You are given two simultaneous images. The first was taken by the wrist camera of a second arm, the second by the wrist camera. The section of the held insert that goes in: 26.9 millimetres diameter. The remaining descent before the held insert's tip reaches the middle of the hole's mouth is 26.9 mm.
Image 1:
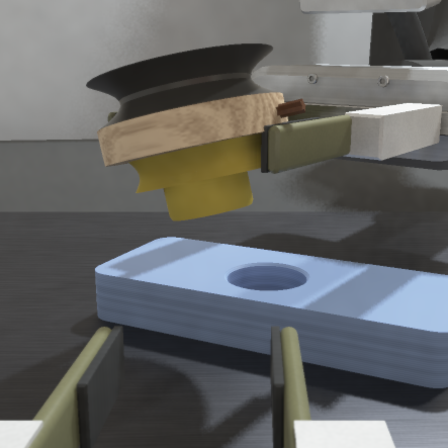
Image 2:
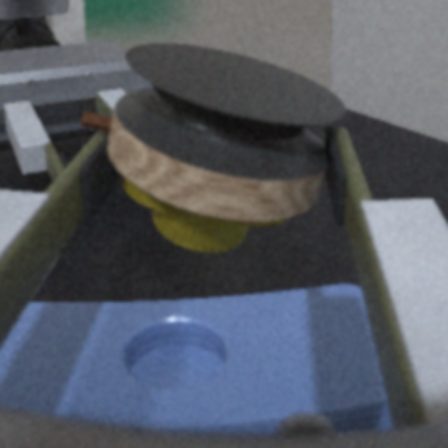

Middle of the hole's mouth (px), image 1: [266, 275]
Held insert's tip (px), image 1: [212, 211]
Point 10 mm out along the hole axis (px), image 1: [267, 248]
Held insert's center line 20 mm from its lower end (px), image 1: [198, 149]
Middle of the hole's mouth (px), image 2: [174, 350]
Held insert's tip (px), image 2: [198, 226]
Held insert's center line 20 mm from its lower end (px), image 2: [214, 164]
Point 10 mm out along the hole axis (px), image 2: [171, 323]
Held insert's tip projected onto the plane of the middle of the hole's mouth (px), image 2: [204, 300]
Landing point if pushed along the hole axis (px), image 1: [213, 291]

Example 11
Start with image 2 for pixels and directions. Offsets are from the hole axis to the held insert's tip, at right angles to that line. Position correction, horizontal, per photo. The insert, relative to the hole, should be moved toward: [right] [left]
Left

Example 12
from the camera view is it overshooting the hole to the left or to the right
to the right

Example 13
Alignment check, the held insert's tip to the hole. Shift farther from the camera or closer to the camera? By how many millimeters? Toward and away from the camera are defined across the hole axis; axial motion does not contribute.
22 mm closer

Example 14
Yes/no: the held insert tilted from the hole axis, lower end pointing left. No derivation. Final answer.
Yes

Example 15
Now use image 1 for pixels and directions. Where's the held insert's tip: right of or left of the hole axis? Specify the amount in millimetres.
18 mm left

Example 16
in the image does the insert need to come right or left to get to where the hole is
right

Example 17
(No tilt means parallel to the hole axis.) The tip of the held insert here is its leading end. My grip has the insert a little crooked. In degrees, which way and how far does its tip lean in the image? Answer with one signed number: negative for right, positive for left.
-12.3°

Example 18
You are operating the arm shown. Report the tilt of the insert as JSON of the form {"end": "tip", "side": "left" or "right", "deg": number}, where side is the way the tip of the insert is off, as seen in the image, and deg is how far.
{"end": "tip", "side": "right", "deg": 12.3}
